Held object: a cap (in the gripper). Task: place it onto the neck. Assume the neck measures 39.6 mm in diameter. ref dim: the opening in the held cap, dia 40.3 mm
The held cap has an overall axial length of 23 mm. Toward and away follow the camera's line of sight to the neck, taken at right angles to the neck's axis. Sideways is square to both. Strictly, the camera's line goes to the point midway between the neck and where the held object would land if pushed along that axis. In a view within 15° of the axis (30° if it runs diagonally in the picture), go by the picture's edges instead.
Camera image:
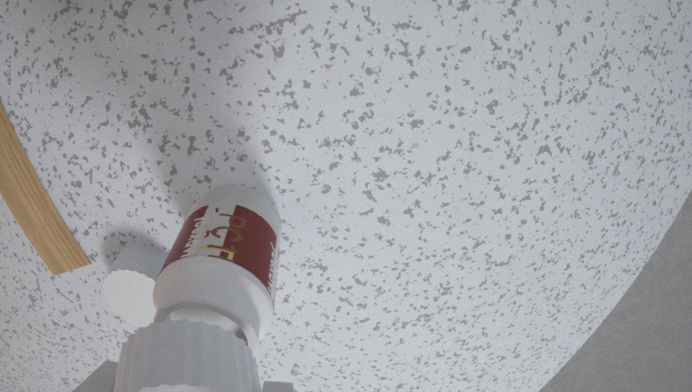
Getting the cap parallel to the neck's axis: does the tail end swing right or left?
Left

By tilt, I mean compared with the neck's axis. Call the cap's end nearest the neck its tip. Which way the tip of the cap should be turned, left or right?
It should be turned to the right.

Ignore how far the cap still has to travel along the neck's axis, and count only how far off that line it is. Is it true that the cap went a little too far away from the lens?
No

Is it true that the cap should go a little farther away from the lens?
Yes

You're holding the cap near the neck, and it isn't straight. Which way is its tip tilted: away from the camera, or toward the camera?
away

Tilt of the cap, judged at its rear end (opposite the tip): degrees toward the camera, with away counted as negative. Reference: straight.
5°
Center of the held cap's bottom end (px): [188, 367]
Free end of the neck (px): [204, 339]
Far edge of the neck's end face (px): [197, 367]
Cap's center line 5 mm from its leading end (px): [188, 379]
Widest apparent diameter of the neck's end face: 104 px
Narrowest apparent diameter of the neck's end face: 63 px
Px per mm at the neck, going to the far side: 1.7
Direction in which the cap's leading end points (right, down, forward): [-0.29, -0.45, 0.85]
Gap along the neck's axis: 17.5 mm
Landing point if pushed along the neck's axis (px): [198, 328]
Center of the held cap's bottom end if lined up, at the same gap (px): [195, 378]
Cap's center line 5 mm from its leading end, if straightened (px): [185, 379]
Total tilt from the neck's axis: 12°
